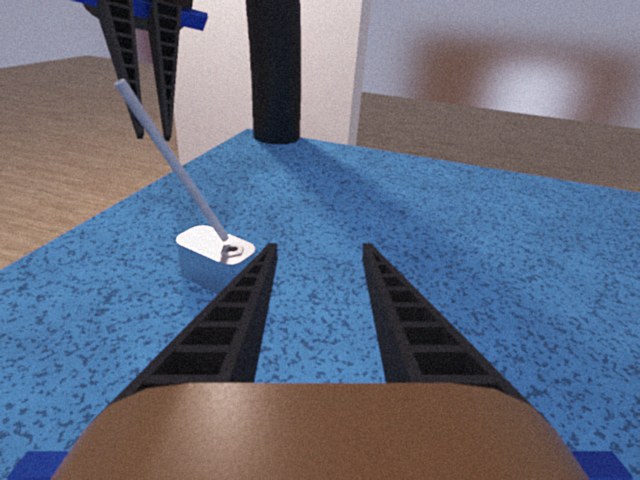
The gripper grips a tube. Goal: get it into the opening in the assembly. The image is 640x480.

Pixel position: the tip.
[225, 239]
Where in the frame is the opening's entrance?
[232, 248]
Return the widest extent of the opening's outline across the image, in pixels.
12 px
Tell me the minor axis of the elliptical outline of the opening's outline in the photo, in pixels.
6 px
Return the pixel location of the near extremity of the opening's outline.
[232, 251]
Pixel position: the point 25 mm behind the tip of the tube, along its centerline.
[210, 217]
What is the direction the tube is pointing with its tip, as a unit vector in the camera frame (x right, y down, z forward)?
[0.32, 0.69, 0.65]
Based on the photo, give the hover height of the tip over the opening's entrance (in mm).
2 mm
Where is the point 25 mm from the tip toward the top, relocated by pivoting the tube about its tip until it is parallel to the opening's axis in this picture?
[223, 212]
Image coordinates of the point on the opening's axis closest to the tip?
[232, 246]
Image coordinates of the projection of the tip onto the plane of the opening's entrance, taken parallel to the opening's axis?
[225, 241]
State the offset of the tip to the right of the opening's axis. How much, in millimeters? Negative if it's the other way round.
-5
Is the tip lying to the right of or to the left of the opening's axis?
Left
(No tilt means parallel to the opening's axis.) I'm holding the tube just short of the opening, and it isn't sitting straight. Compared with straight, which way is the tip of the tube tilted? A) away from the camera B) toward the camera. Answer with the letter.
A
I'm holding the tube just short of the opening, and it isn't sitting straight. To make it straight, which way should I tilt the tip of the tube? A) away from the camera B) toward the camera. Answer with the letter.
B
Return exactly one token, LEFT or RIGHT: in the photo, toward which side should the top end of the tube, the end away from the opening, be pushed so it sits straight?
RIGHT
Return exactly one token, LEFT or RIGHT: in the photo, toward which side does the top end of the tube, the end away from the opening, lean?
LEFT
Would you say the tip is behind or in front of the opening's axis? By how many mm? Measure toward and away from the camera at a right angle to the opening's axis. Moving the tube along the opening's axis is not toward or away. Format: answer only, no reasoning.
Behind, 12 mm
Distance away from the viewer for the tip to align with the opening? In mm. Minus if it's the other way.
-12
